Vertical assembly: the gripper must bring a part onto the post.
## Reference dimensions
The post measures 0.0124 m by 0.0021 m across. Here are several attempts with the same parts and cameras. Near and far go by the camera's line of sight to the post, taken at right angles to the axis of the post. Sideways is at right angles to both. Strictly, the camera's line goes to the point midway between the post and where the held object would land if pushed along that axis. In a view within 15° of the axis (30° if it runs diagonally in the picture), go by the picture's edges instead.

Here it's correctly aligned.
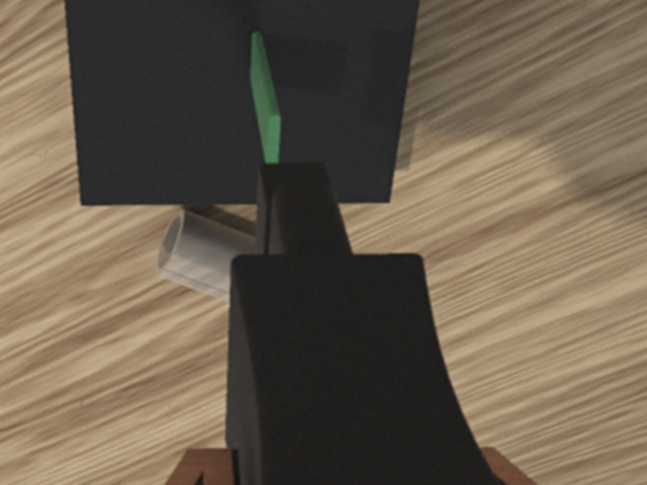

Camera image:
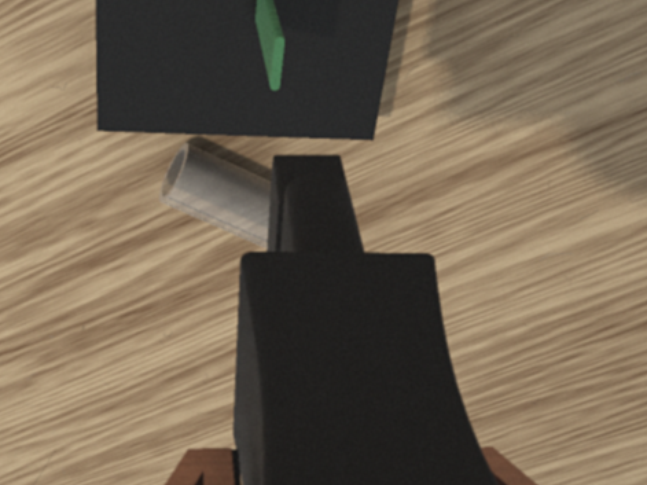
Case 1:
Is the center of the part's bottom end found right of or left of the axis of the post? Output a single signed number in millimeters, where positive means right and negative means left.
-1.9

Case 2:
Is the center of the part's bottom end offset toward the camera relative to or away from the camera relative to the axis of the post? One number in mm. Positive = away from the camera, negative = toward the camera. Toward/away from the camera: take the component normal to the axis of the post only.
+0.3

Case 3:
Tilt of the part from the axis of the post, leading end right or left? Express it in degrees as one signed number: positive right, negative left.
+2

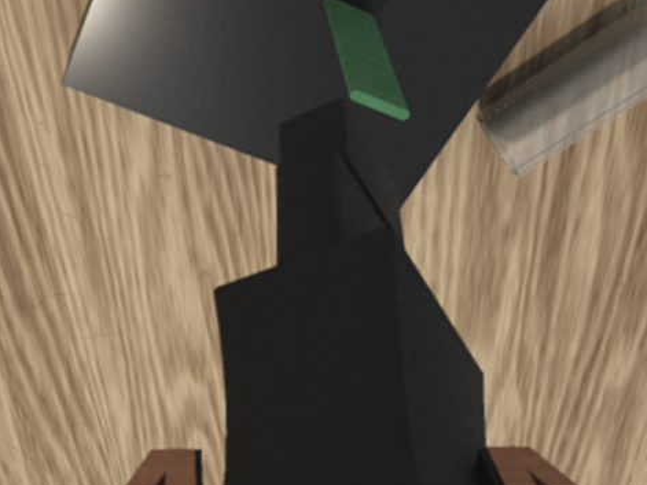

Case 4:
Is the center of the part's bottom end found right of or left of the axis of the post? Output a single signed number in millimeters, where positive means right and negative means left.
-8.9

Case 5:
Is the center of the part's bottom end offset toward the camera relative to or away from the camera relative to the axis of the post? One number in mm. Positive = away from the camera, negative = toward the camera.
-10.5

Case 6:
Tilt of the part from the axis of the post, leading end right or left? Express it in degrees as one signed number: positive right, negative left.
+6

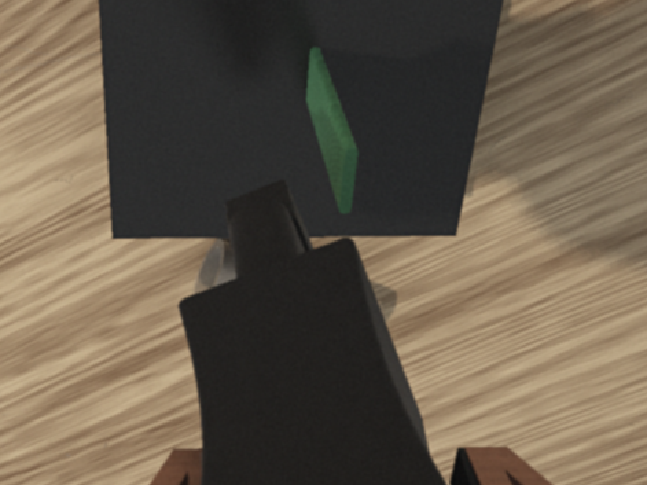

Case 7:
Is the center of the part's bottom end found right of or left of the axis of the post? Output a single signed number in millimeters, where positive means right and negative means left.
-14.0

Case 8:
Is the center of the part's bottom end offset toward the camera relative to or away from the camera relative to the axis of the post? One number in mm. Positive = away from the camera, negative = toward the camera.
+6.3

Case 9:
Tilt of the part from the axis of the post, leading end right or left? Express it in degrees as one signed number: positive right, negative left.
-2

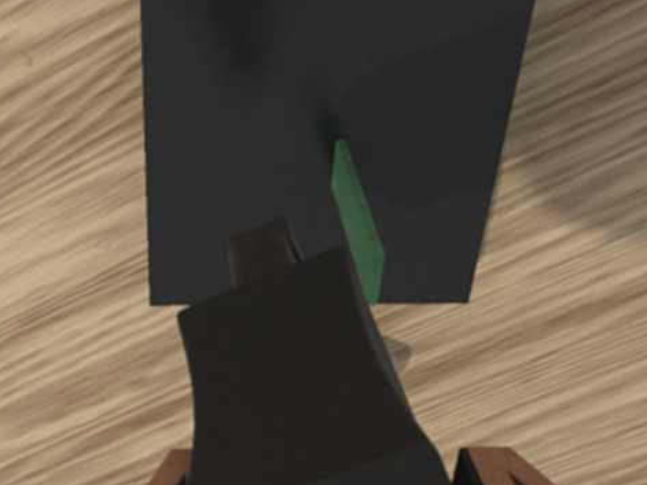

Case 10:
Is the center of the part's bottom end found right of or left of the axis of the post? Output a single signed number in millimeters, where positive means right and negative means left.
-16.7

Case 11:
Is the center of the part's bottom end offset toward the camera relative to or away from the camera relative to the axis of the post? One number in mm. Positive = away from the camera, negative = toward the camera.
-10.9

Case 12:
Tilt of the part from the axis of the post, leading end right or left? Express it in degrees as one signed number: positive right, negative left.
-3

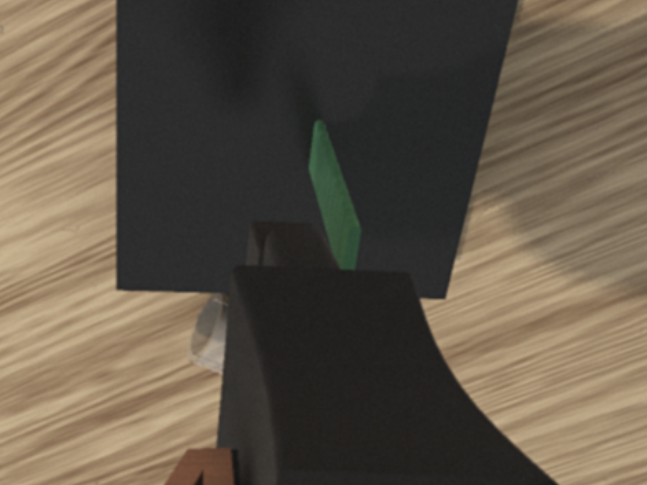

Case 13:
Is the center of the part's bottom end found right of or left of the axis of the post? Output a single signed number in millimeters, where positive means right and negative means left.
-13.6

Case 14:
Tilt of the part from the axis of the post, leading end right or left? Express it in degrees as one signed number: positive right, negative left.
-4

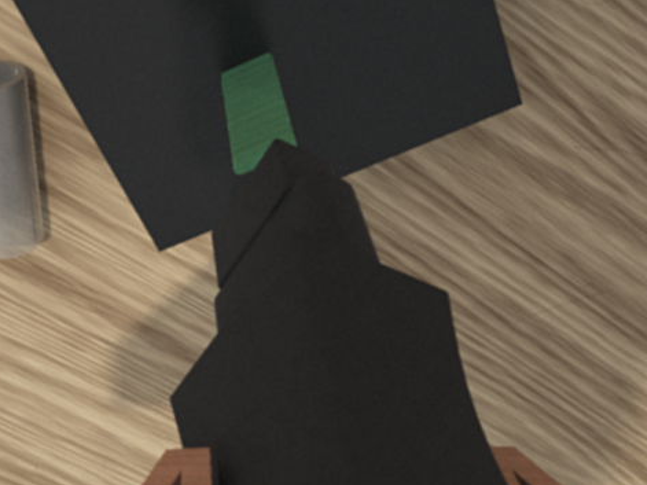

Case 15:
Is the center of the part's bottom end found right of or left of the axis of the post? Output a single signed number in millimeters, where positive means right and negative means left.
-0.7

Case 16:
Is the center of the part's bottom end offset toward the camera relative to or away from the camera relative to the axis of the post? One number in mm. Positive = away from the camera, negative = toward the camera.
-3.1

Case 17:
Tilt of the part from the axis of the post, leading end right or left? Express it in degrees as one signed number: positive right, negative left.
-1

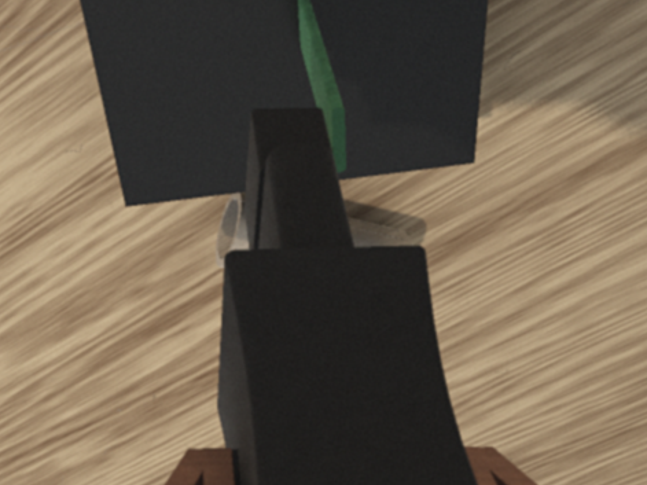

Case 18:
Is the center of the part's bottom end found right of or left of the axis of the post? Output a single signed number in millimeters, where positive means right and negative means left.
-9.7
